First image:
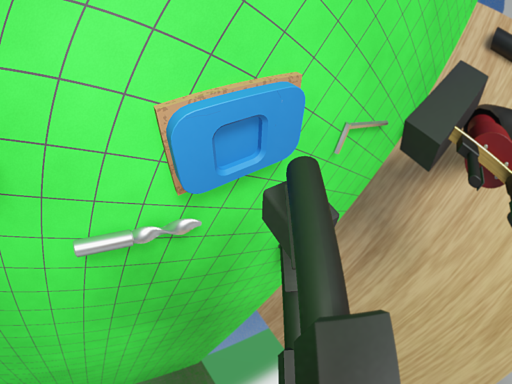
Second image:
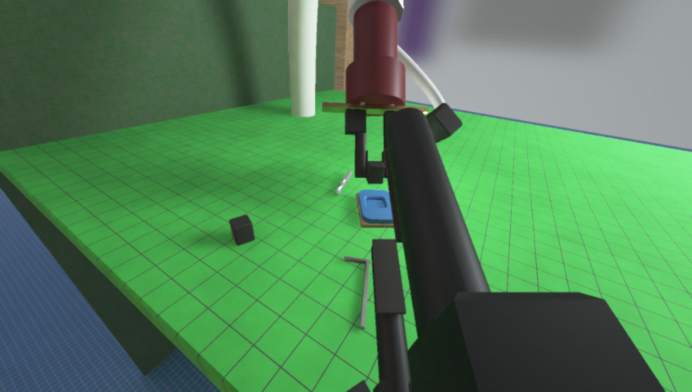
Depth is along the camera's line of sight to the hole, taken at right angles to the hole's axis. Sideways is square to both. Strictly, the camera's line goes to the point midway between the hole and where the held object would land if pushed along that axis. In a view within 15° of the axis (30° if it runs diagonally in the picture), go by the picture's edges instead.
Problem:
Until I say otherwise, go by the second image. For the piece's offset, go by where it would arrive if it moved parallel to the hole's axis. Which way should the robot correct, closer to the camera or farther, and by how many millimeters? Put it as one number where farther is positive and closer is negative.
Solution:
+1.5 mm

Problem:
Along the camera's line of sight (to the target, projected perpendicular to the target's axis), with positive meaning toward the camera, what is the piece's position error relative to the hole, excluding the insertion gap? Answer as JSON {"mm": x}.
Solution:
{"mm": 1.5}

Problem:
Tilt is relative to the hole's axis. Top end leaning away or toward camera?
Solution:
away

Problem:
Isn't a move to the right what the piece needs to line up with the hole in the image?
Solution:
Yes

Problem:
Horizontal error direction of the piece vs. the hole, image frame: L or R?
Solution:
L

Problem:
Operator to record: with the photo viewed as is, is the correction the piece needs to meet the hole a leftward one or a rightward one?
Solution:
Rightward
